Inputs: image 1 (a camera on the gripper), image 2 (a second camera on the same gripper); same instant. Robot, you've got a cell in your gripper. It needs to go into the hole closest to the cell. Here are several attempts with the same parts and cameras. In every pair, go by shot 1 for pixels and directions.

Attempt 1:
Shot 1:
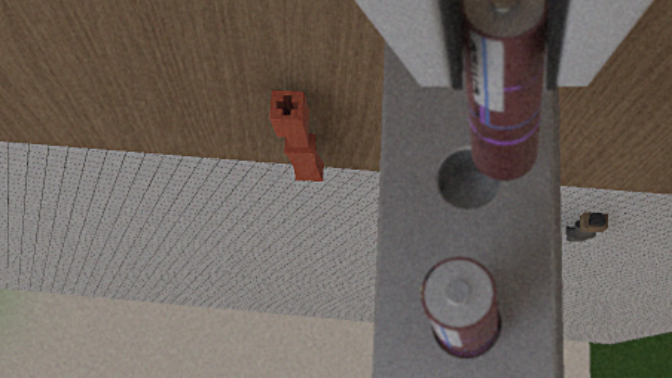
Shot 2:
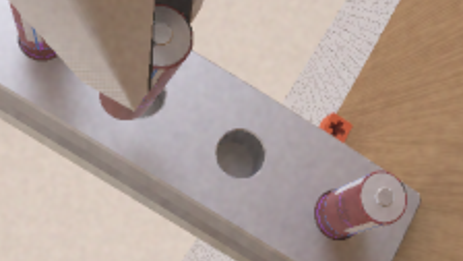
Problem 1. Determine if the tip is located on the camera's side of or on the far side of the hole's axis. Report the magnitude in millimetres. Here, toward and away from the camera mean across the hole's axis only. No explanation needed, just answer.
camera's side, 1.8 mm
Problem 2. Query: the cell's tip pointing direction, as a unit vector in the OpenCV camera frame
[0.00, 0.35, 0.94]
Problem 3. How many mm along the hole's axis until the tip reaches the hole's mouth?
19.7 mm

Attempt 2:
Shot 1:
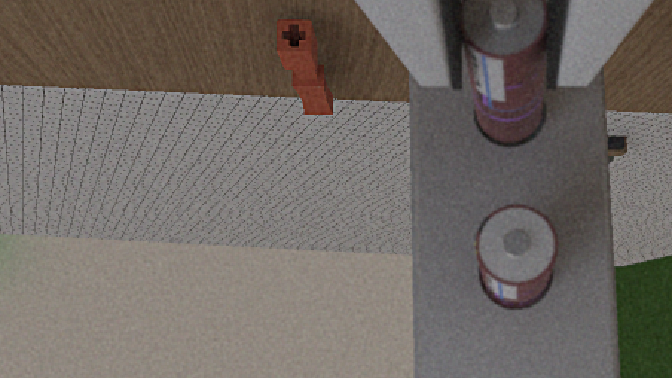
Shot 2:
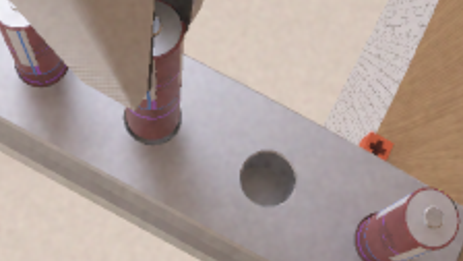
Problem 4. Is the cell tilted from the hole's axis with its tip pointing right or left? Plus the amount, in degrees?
right, 0.8°
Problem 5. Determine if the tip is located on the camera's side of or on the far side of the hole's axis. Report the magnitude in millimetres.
camera's side, 0.1 mm
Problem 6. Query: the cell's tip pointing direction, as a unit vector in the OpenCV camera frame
[0.02, 0.12, 0.99]
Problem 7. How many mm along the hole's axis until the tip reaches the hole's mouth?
1.3 mm

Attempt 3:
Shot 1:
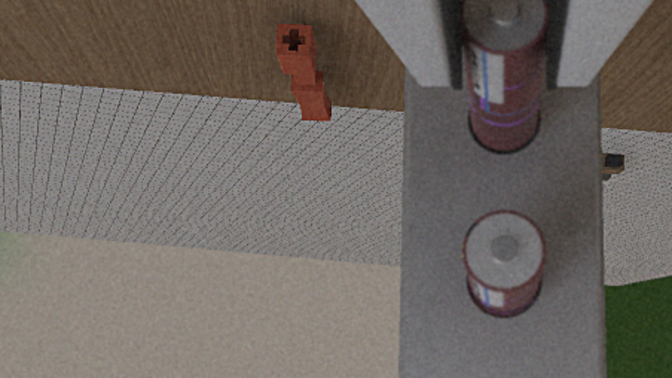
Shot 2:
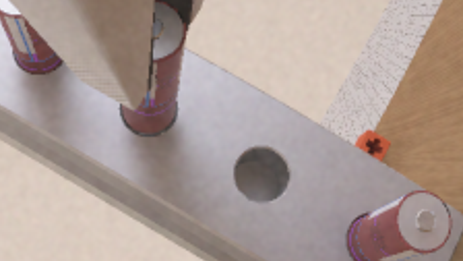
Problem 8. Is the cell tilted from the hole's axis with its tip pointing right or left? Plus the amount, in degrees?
0.0°
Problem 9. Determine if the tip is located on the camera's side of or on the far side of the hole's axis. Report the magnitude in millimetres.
0.0 mm
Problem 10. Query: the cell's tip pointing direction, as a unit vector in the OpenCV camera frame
[0.00, 0.17, 0.99]
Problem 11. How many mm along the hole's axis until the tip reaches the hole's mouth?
0.2 mm

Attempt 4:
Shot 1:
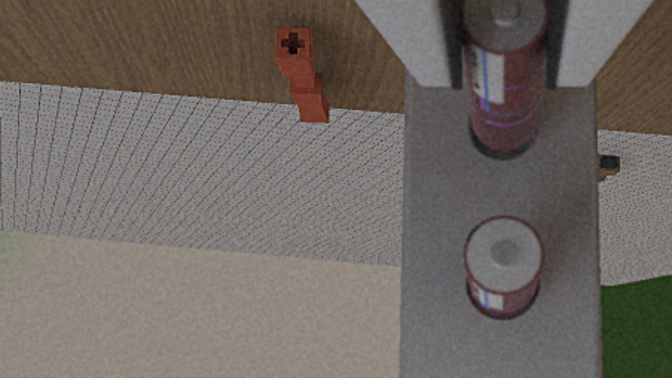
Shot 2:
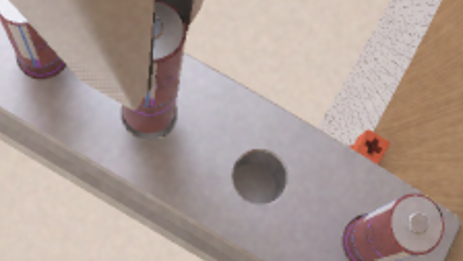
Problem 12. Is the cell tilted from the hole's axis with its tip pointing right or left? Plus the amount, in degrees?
right, 0.4°
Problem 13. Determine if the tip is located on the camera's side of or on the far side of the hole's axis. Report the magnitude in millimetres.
0.0 mm
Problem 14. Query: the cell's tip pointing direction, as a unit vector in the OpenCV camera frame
[0.00, 0.17, 0.99]
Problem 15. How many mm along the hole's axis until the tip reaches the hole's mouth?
4.3 mm

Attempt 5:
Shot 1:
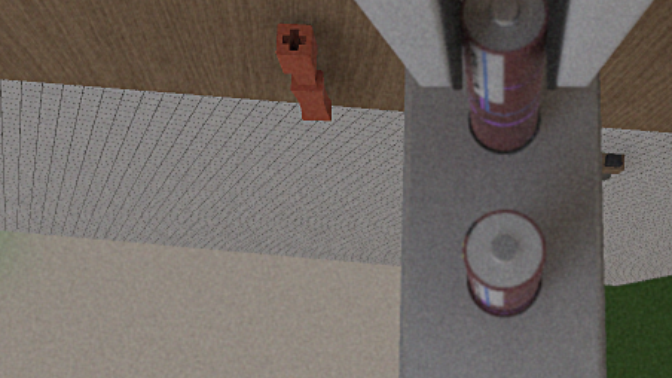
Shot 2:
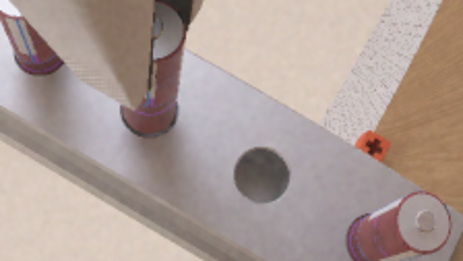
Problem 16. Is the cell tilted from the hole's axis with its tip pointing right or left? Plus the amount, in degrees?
0.0°
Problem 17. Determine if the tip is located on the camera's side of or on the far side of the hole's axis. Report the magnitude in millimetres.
camera's side, 0.1 mm
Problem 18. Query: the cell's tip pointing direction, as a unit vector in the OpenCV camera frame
[0.00, 0.17, 0.99]
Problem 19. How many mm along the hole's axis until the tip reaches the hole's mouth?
0.6 mm

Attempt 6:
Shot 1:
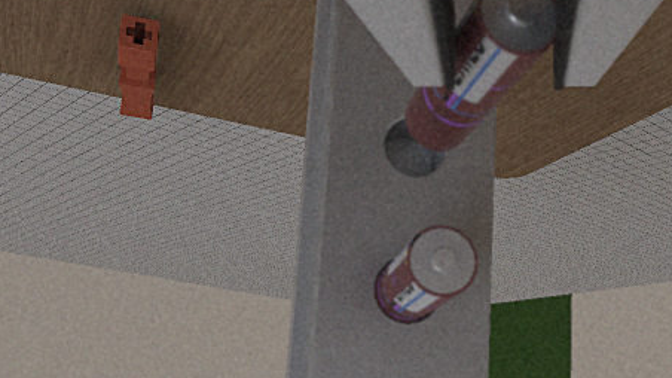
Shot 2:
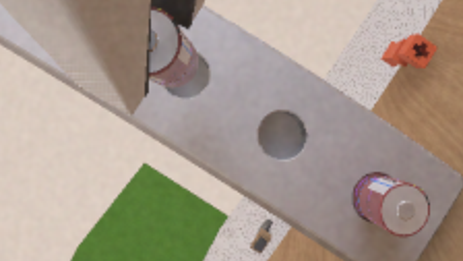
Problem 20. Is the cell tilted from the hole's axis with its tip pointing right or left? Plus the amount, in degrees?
left, 1.9°
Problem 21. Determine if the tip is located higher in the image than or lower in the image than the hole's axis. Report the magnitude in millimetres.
lower, 2.3 mm
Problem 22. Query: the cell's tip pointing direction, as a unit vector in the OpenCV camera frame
[-0.34, 0.18, 0.92]
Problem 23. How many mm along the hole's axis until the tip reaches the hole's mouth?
23.8 mm
